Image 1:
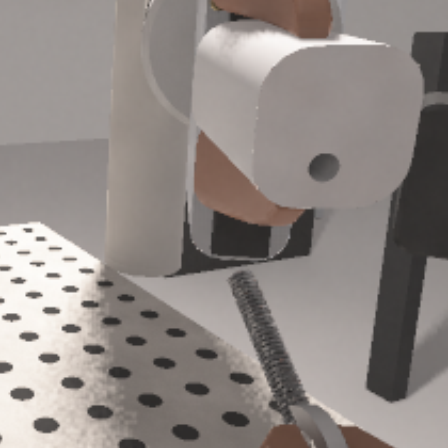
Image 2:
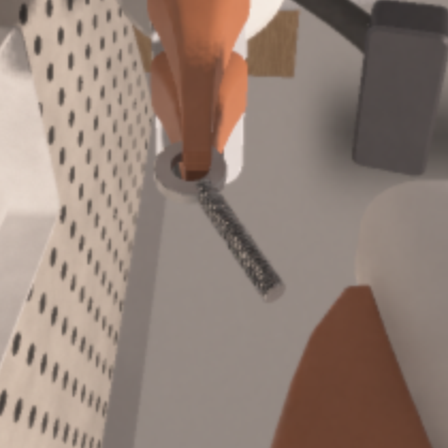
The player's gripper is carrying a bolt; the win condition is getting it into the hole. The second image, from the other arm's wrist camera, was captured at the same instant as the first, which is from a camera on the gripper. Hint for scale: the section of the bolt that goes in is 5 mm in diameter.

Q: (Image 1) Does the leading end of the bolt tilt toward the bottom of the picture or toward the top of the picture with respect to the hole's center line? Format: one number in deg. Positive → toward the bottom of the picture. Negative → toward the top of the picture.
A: -28
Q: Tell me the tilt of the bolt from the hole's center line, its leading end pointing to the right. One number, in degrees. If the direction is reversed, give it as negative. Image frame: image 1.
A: -8
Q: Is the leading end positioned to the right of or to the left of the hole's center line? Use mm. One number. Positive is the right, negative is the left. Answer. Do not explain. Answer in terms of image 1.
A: -12.4
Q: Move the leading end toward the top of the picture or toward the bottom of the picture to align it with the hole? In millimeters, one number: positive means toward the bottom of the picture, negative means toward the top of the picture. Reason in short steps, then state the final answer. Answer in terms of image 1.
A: Leading end at [240, 276], hole at [324, 167]
Gap along the axis ≈ 1.3 mm
Pushed straight in, it lands at [238, 273]
Its miss has a component of 108.2 px toward the bottom of the picture
Scale that way ≈ 5.19 px/mm
Offset = 108.2 / 5.19 = 20.8 mm
Answer: -20.8
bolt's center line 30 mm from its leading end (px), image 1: [309, 441]
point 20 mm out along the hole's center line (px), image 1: [382, 209]
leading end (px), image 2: [275, 294]
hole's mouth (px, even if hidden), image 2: [402, 247]
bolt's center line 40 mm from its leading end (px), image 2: [175, 148]
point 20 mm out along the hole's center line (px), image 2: [373, 168]
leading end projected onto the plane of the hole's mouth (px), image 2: [276, 300]
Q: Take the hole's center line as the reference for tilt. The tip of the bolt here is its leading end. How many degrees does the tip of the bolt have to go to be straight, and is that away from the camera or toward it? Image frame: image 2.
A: 16°, toward the camera
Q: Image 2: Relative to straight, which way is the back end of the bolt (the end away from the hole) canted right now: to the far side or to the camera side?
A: Camera side
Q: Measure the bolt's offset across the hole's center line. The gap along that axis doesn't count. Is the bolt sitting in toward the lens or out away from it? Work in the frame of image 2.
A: out
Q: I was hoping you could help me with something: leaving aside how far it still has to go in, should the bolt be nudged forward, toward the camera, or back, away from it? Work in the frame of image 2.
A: forward
